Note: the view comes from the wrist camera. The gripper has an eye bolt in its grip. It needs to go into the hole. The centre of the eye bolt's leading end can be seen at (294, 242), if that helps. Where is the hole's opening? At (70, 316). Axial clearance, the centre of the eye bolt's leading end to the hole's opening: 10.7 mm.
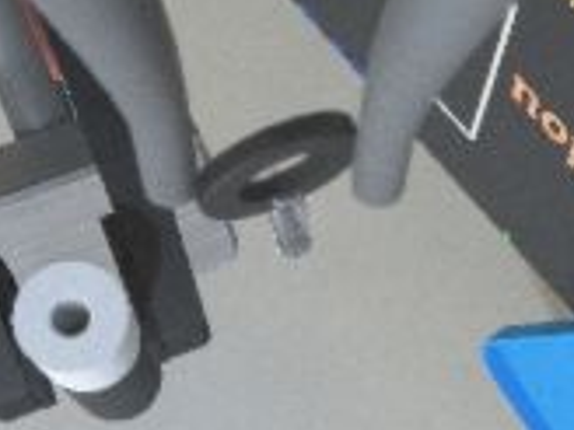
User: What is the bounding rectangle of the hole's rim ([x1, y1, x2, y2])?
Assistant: [50, 297, 90, 336]
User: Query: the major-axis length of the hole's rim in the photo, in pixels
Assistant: 40 px
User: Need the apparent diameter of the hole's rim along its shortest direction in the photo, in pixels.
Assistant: 38 px
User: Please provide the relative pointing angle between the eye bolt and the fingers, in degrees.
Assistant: 5°
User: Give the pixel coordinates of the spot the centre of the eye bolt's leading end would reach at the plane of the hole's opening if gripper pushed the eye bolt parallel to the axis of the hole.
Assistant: (294, 262)
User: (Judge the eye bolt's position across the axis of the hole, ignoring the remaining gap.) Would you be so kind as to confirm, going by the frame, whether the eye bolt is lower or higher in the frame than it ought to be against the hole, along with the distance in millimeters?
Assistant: Higher, 7.0 mm
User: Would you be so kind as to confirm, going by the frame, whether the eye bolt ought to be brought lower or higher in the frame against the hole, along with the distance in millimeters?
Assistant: Lower, 7.0 mm
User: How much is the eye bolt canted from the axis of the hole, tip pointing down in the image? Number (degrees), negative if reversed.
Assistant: 2
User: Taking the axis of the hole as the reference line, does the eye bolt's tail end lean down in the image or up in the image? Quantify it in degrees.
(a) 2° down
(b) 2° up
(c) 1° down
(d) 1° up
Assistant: b
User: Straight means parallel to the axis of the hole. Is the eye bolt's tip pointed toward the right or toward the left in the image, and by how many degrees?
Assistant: Toward the right, 3°
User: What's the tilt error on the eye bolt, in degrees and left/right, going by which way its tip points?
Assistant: 3° right
